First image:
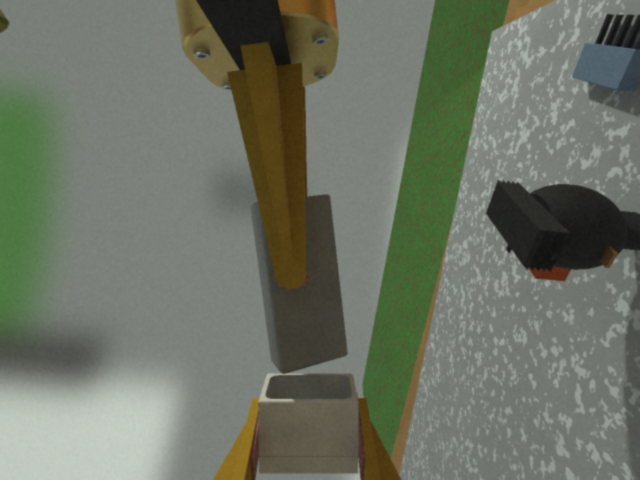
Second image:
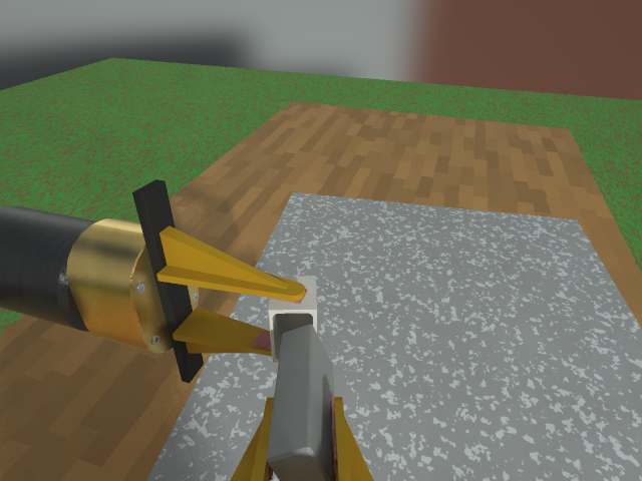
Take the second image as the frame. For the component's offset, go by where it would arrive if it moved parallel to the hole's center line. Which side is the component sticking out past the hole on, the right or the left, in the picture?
right
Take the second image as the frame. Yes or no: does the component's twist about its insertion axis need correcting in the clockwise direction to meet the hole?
Yes
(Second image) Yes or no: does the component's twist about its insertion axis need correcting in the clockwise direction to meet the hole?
Yes
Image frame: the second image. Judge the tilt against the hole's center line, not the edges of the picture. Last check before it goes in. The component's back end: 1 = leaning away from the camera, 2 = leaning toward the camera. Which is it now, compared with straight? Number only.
2
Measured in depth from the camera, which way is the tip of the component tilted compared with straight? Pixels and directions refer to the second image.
Away from the camera
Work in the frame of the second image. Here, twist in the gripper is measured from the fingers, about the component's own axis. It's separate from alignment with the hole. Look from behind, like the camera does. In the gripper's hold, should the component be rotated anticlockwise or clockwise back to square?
It should be rotated clockwise by 22 degrees.
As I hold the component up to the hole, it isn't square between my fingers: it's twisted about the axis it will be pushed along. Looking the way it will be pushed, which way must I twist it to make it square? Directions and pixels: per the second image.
Clockwise
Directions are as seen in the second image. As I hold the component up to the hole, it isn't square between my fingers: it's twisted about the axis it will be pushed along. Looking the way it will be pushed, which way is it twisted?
Counterclockwise
